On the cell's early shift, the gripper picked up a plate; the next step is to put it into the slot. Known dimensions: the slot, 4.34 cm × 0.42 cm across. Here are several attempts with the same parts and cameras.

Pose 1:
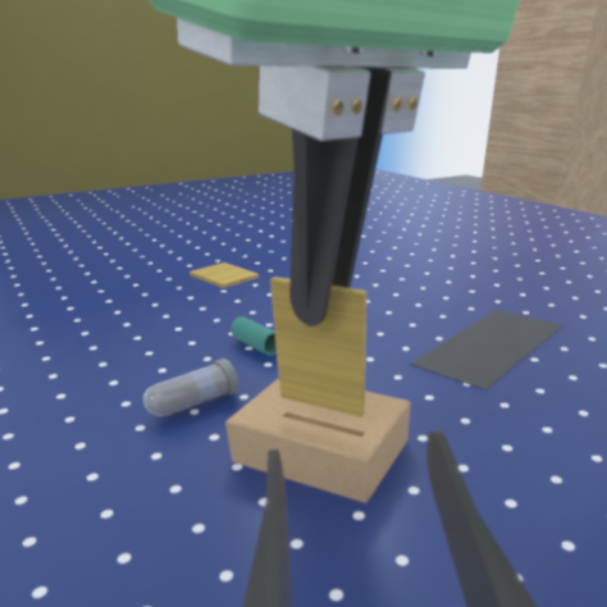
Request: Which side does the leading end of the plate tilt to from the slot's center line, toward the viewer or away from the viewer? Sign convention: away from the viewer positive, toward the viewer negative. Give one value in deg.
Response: 0

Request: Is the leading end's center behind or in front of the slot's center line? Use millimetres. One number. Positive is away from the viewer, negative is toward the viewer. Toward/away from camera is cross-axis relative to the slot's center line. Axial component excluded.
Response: 0.1

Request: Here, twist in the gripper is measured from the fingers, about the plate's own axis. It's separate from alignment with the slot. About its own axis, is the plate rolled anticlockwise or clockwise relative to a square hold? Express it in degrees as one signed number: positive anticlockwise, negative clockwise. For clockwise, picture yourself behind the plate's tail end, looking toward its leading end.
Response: 18

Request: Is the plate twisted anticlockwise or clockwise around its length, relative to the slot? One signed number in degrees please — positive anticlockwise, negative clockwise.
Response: 0
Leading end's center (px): [321, 405]
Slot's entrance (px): [322, 424]
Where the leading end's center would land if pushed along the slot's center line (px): [322, 424]
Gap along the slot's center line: 10.4 mm

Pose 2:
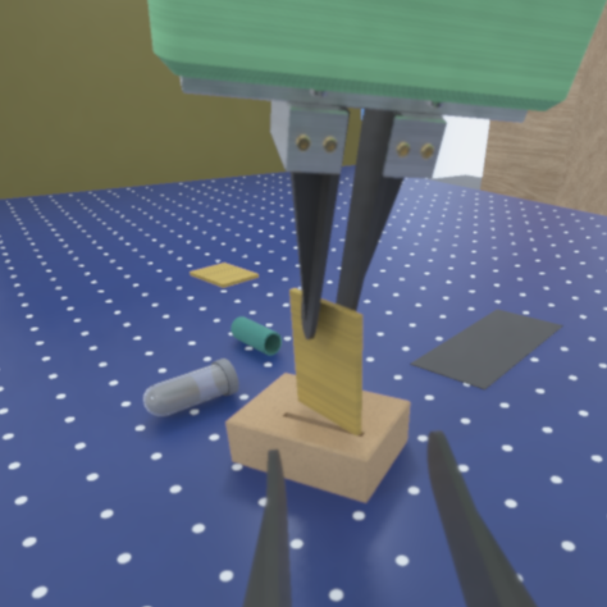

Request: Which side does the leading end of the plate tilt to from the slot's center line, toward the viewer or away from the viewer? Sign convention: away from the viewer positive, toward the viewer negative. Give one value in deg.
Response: 1

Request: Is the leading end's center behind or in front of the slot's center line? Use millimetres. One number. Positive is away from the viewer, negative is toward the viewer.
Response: 1.2

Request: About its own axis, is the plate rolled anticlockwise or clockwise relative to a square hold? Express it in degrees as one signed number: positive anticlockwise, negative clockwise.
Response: 27

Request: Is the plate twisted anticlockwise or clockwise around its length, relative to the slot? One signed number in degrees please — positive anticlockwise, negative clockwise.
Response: -22
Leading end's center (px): [328, 416]
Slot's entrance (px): [322, 424]
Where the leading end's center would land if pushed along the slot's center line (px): [328, 422]
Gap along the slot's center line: 3.5 mm

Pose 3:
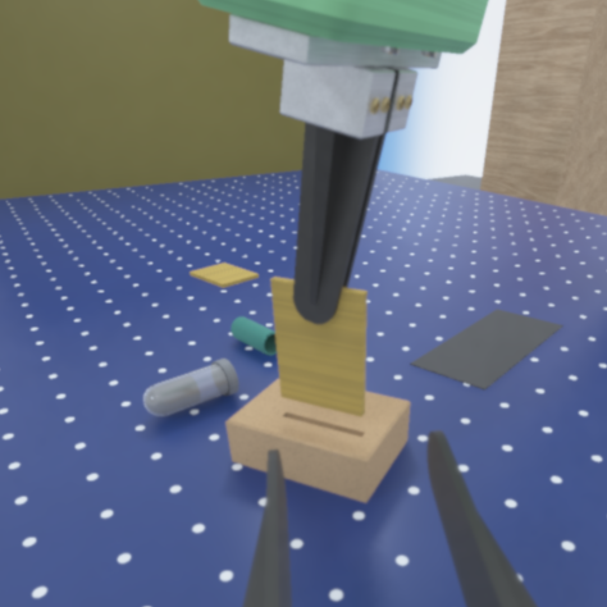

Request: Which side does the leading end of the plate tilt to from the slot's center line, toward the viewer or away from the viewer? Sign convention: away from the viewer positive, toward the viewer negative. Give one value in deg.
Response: 0

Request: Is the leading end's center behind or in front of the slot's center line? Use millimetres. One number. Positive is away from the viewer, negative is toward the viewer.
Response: 0.0

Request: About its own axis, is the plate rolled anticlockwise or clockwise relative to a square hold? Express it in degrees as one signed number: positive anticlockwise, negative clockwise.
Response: 0

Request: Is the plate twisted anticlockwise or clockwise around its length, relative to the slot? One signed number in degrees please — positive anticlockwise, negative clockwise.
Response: 0
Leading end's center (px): [321, 405]
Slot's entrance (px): [322, 424]
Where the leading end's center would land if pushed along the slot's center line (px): [322, 424]
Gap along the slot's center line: 10.6 mm

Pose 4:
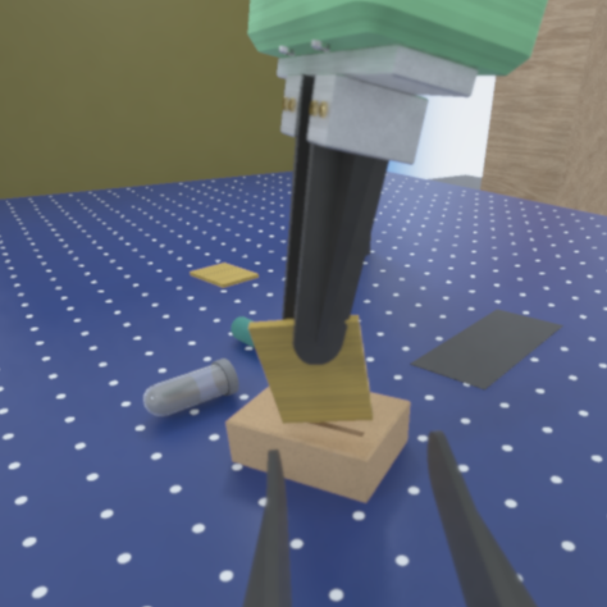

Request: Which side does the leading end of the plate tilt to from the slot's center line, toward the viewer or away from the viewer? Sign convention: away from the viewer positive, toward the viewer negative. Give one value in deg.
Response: 16

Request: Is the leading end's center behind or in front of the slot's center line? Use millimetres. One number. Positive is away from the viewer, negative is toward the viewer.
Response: -6.2

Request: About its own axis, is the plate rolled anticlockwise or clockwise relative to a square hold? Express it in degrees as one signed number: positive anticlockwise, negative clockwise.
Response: -27

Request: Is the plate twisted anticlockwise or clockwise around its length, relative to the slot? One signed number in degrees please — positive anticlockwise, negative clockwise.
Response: 20
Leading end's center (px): [327, 419]
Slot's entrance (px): [322, 424]
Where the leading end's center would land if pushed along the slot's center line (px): [328, 431]
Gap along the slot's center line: 6.6 mm

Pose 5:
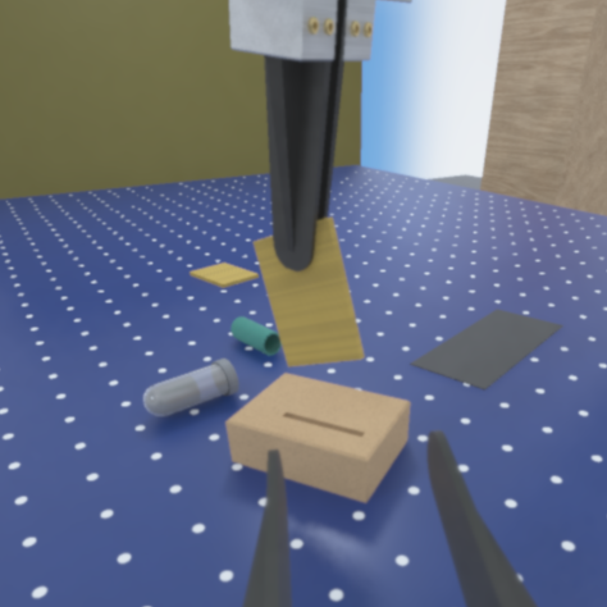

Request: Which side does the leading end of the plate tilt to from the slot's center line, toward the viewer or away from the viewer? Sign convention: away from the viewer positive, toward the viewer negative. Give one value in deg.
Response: -16

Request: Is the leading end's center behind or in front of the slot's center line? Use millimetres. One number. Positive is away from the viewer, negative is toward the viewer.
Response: 4.0

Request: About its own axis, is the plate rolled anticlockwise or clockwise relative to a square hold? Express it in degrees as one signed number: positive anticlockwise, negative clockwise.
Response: 1

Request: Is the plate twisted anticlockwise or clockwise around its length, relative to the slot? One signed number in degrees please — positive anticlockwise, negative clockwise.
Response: -8
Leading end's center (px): [324, 362]
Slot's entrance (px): [322, 424]
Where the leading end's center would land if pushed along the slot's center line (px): [326, 419]
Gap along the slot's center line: 30.8 mm

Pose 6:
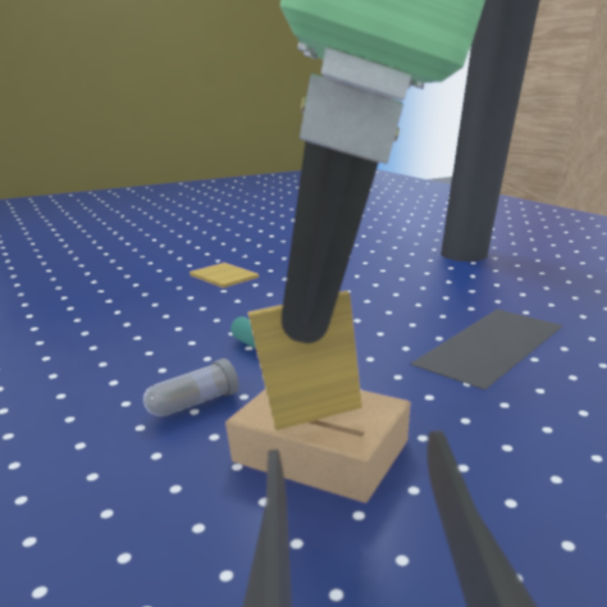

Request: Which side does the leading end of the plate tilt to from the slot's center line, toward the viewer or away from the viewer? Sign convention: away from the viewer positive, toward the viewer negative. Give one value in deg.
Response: 1

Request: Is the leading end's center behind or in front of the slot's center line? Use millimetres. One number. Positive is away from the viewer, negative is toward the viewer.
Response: -1.5

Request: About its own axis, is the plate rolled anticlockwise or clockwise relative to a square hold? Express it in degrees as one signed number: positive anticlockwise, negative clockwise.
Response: 16

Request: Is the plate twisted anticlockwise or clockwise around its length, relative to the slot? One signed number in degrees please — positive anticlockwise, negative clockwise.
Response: 43
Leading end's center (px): [318, 417]
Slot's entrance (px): [322, 424]
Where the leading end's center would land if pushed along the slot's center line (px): [319, 425]
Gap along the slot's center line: 4.7 mm

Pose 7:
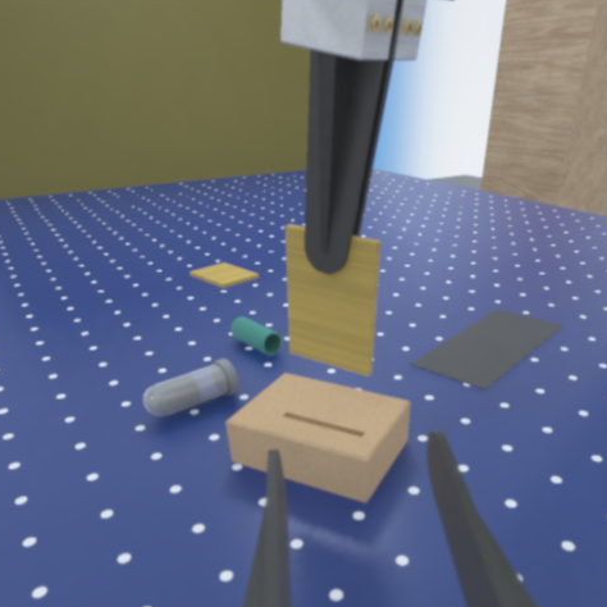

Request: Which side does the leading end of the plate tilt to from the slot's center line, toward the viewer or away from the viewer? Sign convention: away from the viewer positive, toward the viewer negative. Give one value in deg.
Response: 0

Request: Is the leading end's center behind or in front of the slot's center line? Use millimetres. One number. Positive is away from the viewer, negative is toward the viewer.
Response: 7.6

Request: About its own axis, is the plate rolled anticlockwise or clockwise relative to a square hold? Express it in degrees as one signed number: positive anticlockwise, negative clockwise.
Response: 0

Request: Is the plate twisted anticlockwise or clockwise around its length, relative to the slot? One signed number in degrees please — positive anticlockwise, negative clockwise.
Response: -5
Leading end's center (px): [329, 363]
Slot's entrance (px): [322, 424]
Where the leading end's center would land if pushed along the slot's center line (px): [330, 415]
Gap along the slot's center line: 28.7 mm

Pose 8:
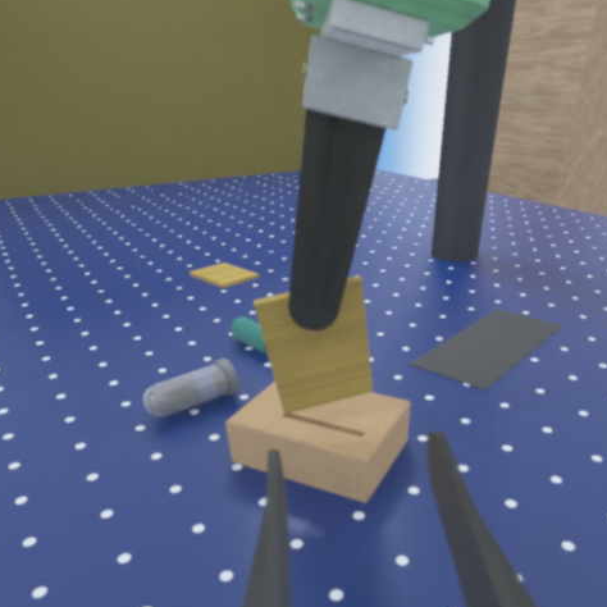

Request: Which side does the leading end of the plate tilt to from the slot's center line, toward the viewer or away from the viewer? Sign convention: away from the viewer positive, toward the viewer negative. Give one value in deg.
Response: 10

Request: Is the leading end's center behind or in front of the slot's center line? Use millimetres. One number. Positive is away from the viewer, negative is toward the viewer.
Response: -1.8

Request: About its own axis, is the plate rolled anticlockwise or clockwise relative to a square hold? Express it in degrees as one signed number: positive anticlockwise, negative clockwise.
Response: 10

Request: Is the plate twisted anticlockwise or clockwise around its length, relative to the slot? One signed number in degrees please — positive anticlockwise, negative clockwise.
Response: 39
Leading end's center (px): [328, 401]
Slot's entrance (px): [322, 424]
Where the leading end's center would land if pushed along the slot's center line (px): [328, 426]
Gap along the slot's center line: 14.0 mm
